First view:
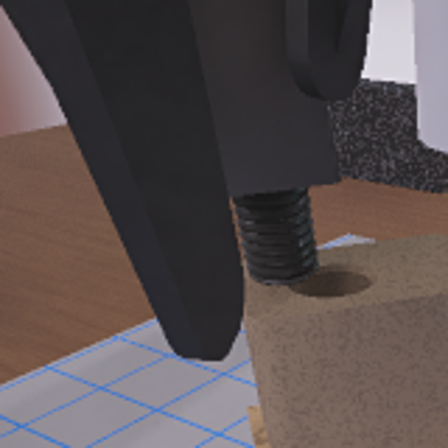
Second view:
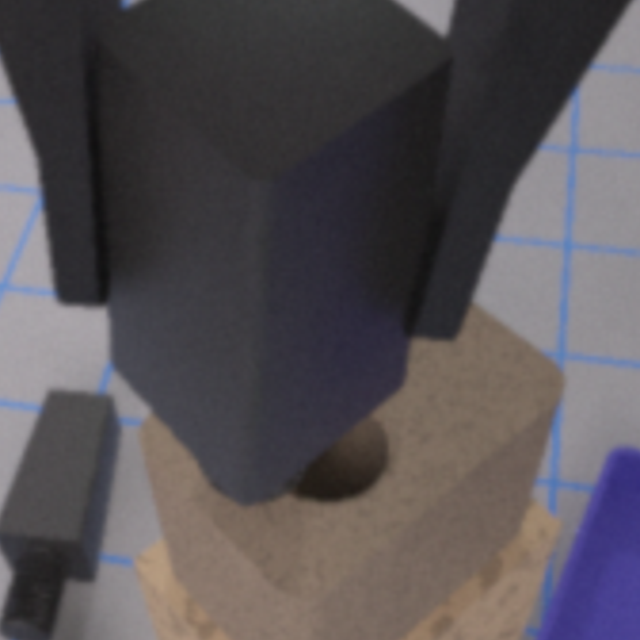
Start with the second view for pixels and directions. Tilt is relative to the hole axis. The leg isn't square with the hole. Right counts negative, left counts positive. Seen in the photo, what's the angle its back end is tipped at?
-4°
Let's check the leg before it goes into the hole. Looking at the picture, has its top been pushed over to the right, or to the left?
Right
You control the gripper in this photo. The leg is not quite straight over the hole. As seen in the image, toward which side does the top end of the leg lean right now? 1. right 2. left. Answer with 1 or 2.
1
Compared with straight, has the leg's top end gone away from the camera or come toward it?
Toward
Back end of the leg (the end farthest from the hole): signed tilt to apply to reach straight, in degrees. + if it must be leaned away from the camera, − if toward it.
7°
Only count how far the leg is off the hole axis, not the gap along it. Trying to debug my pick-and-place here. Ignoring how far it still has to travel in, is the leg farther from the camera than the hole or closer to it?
Closer
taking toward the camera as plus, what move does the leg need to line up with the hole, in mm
-2.4 mm
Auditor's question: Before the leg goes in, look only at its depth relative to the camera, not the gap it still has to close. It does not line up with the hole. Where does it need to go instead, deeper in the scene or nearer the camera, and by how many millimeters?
Deeper in the scene, 2.4 mm
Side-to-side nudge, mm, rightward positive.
10.7 mm
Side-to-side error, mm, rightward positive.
-10.7 mm
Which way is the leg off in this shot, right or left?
It's off to the left.
